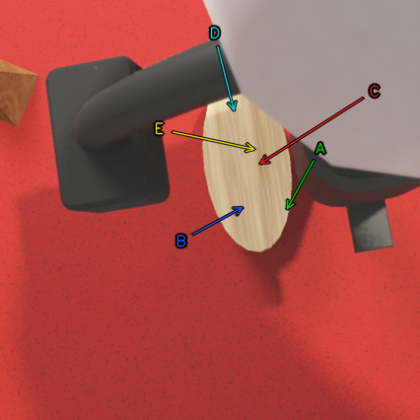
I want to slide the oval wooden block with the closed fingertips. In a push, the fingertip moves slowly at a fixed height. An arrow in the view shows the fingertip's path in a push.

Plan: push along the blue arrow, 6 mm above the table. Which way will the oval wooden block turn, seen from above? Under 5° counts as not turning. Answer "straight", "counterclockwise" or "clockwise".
counterclockwise
